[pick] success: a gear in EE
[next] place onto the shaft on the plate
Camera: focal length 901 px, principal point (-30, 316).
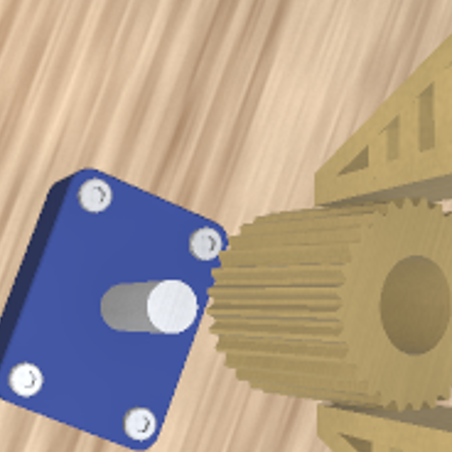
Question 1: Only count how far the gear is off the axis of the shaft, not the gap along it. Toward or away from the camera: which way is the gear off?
Toward the camera

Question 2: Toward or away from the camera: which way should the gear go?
Away from the camera

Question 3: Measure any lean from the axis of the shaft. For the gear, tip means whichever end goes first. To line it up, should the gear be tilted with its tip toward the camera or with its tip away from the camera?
Tilt it 13° with its tip away from the camera.
